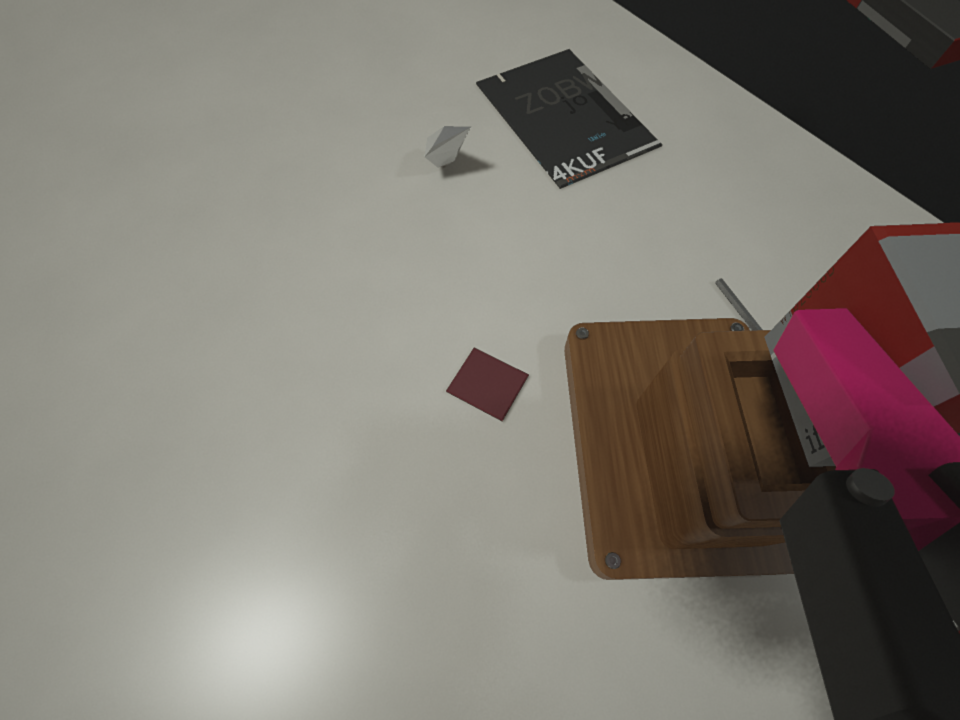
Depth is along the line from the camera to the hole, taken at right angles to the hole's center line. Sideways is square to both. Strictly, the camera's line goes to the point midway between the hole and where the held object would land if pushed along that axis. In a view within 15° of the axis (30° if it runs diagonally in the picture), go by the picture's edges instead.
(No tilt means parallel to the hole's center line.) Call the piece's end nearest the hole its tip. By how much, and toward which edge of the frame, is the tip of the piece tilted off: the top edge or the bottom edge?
2° toward the bottom edge
